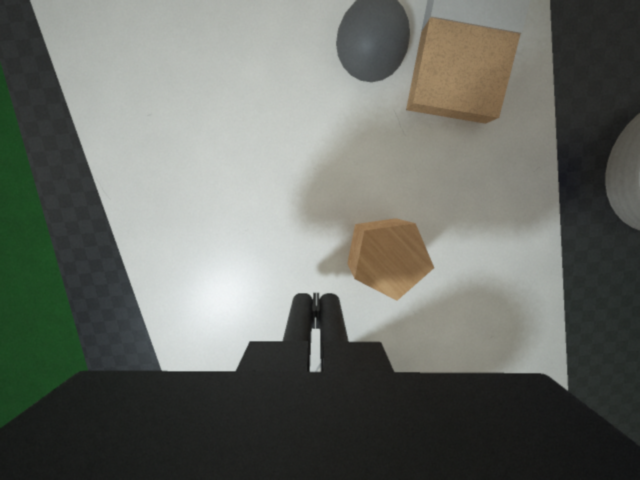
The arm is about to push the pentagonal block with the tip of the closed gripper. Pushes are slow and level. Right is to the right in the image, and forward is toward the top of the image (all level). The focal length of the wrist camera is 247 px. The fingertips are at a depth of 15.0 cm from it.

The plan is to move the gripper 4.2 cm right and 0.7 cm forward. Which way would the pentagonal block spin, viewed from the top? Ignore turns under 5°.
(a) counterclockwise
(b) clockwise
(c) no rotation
a

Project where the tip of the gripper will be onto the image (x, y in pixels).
(385, 288)

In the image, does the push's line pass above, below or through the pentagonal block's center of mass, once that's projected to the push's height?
Below it

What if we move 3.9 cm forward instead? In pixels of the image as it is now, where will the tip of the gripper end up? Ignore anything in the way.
(315, 236)

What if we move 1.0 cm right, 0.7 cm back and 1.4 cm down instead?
(330, 302)

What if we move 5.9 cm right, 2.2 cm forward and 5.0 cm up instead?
(463, 299)

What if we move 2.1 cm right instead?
(350, 300)

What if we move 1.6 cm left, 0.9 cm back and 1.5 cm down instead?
(291, 304)
